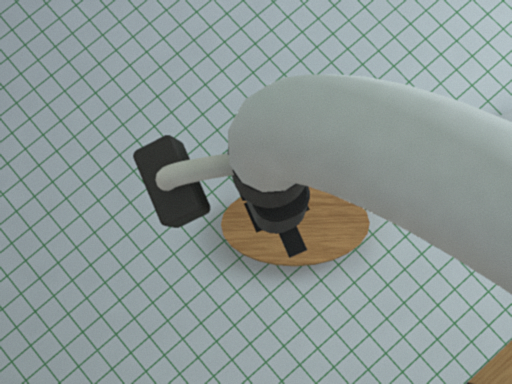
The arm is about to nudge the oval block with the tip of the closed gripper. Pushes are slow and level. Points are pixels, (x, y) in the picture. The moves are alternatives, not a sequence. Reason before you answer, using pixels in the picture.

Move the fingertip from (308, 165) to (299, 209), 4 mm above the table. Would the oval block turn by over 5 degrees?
Center of mass: (294, 225)
Looking along the push, its line passes 1 mm left of the center of mass.
That leaves almost no lever to turn it.
Answer: No.

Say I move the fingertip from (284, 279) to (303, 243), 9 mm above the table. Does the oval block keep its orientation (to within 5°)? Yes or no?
Center of mass: (294, 225)
Looking along the push, its line passes 18 mm right of the center of mass.
Pushing on the right turns it counterclockwise.
Answer: No

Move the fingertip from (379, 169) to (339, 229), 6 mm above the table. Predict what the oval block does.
Center of mass: (294, 225)
Looking along the push, its line passes 42 mm left of the center of mass.
Pushing on the left turns it clockwise.
Answer: It slides, and turns clockwise by about 20° (seen from above).
